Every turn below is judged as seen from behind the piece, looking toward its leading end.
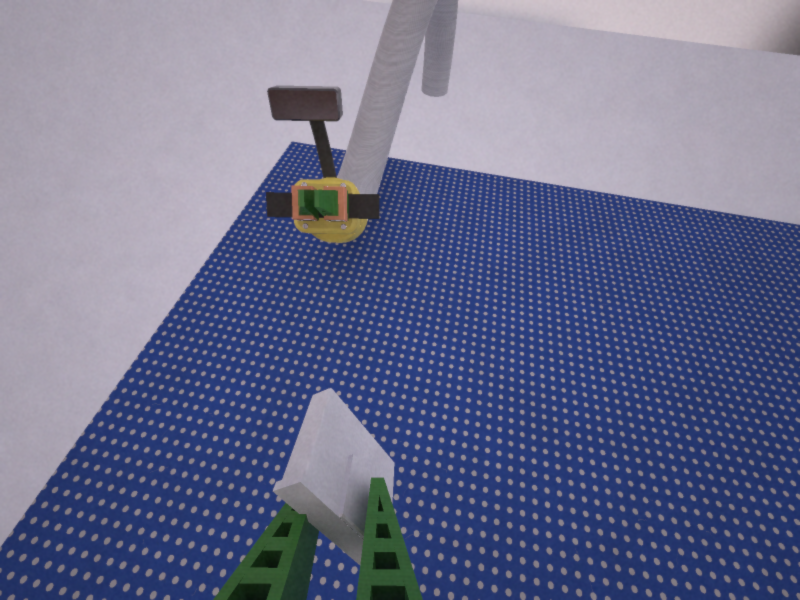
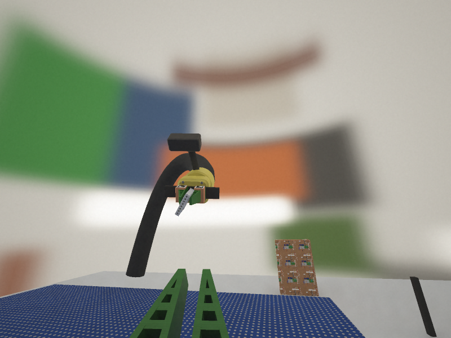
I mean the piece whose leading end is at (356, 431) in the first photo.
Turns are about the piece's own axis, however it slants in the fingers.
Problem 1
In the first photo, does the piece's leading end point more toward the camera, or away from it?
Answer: away
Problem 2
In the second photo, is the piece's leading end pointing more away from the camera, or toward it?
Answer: toward
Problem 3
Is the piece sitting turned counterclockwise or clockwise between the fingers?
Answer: counterclockwise
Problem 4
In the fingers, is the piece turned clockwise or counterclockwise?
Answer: counterclockwise
